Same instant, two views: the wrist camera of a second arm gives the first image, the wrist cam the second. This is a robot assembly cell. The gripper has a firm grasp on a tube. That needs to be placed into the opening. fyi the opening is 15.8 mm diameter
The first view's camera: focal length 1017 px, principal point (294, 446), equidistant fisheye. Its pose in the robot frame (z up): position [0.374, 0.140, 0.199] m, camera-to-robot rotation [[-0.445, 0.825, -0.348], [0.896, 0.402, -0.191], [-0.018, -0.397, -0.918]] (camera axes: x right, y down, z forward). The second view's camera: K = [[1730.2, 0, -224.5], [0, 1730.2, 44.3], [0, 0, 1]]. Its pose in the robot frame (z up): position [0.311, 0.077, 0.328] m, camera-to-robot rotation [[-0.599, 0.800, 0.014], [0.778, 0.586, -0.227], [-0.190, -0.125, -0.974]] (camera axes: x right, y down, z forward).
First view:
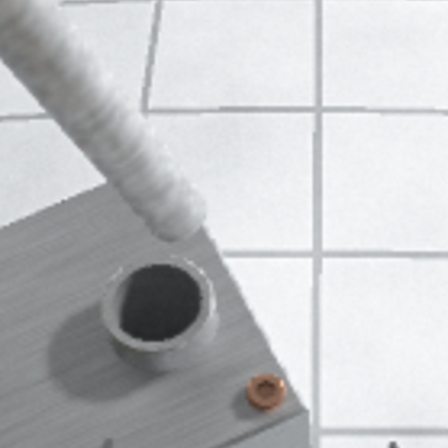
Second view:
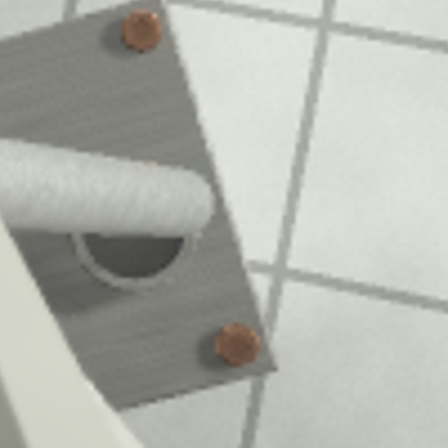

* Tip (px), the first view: (178, 215)
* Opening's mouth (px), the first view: (156, 302)
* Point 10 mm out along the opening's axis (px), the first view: (148, 270)
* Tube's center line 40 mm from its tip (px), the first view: (52, 60)
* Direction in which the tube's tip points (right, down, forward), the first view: [0.31, 0.32, 0.89]
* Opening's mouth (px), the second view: (133, 228)
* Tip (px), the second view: (179, 203)
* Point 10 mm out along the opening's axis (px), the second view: (133, 226)
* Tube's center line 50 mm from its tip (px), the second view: (65, 191)
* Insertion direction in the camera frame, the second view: [0.19, 0.13, 0.97]
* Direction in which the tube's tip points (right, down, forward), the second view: [0.48, 0.11, 0.87]
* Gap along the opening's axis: 19 mm
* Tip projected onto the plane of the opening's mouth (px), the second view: (175, 207)
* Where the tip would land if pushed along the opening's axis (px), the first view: (191, 280)

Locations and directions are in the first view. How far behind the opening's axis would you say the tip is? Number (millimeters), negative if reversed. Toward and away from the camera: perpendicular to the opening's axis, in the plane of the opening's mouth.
3

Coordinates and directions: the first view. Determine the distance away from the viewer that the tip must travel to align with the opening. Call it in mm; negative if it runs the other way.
-3

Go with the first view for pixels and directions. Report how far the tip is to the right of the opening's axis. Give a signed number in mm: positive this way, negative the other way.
7

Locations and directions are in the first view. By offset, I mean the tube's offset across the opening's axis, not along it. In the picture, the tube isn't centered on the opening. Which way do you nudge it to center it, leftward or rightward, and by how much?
Leftward, 7 mm

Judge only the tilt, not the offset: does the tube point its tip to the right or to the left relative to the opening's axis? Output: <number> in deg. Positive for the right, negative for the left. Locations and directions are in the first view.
18

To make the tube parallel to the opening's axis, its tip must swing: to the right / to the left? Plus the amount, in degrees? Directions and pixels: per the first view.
Left, 18°
